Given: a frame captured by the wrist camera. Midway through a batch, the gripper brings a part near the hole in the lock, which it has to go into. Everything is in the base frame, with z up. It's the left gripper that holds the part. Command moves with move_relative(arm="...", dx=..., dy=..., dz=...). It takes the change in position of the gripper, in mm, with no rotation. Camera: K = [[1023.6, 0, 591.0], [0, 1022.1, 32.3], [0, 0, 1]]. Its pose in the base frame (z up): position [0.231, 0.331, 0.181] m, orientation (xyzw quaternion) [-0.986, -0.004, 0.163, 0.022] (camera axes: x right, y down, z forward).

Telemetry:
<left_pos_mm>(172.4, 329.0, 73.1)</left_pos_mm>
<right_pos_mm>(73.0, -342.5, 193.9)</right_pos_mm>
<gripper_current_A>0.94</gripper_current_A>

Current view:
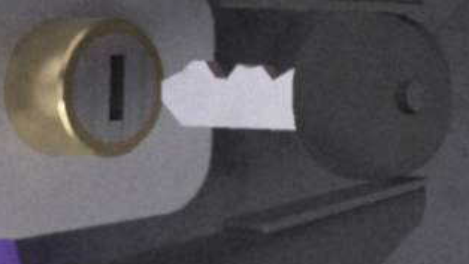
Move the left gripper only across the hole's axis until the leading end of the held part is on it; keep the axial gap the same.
move_relative(arm="left", dx=0.0, dy=0.2, dz=-2.8)

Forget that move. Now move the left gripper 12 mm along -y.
move_relative(arm="left", dx=0.0, dy=-12.0, dz=0.0)
